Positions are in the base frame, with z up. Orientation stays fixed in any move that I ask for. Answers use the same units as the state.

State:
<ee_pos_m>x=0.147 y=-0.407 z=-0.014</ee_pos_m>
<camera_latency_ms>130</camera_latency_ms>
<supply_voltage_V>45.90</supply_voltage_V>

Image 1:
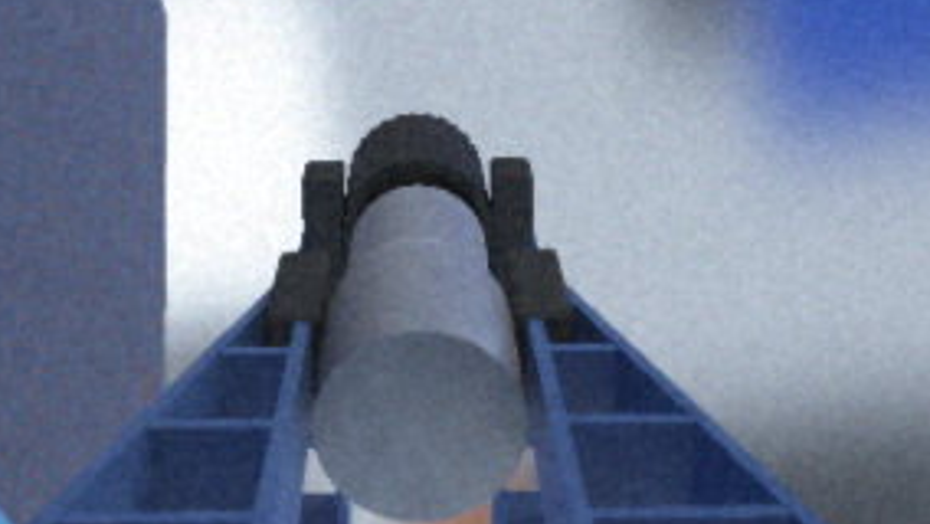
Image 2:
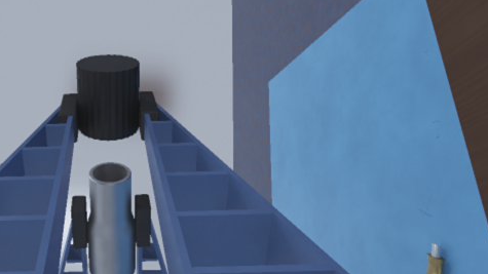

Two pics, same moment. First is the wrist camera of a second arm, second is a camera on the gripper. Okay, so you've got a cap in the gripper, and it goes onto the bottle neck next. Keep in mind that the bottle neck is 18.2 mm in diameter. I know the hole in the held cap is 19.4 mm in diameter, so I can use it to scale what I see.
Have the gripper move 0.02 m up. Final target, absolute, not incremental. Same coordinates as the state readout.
x=0.147 y=-0.407 z=0.006
